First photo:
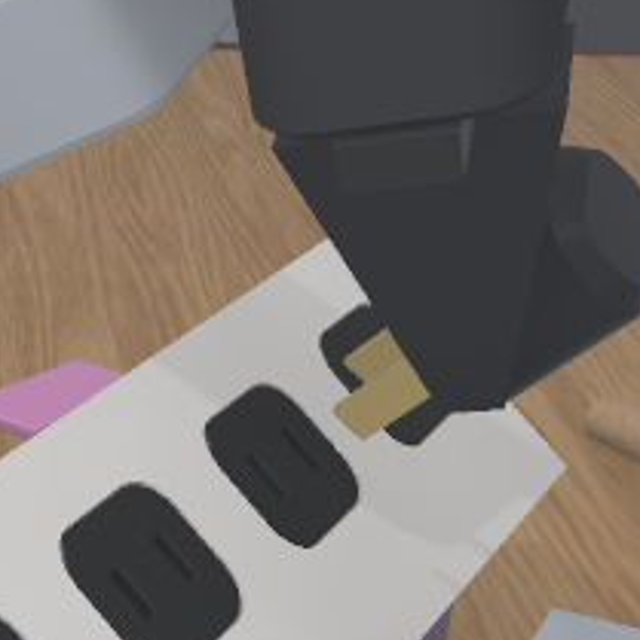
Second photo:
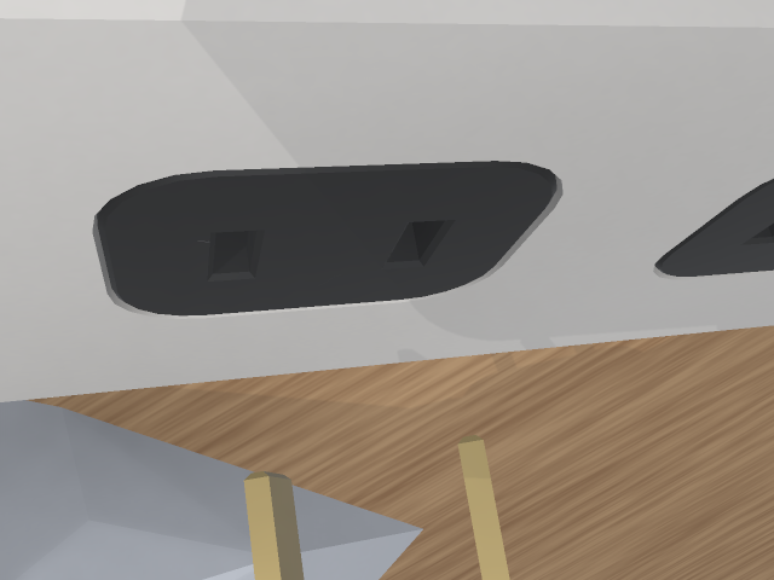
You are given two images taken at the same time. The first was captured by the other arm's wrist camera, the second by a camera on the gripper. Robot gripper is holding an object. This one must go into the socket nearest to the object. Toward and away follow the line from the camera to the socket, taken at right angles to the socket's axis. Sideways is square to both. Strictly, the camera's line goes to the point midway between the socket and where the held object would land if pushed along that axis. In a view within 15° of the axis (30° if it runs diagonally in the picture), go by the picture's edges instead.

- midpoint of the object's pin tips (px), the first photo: (352, 399)
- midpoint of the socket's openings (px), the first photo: (285, 462)
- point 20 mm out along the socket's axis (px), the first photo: (385, 383)
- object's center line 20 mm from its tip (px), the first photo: (467, 320)
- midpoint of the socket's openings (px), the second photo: (328, 251)
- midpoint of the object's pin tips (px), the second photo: (368, 456)
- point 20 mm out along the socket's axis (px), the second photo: (373, 552)
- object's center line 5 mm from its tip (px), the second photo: (380, 540)
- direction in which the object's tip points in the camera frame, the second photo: [-0.16, -0.95, 0.26]
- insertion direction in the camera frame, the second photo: [-0.16, -0.93, 0.32]
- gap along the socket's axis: 14.4 mm
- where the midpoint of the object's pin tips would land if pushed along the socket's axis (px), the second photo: (335, 244)
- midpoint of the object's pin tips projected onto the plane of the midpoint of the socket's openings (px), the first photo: (281, 456)

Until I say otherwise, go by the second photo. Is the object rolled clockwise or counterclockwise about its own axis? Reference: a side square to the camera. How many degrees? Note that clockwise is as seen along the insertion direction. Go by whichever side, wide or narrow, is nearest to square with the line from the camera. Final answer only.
6° counterclockwise

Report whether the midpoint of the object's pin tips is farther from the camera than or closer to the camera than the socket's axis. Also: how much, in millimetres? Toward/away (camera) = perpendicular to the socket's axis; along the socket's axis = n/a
1.0 mm closer

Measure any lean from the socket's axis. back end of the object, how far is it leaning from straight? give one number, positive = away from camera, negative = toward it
+4°

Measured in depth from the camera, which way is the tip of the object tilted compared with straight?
Toward the camera

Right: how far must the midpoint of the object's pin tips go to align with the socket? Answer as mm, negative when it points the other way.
-0.6

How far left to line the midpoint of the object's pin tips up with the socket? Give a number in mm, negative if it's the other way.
0.6

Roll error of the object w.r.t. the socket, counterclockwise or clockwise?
counterclockwise

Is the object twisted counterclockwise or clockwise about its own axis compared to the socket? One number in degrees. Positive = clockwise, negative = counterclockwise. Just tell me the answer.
-19

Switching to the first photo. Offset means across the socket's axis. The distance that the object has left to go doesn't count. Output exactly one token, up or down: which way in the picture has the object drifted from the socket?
up

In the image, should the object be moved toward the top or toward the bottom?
Bottom
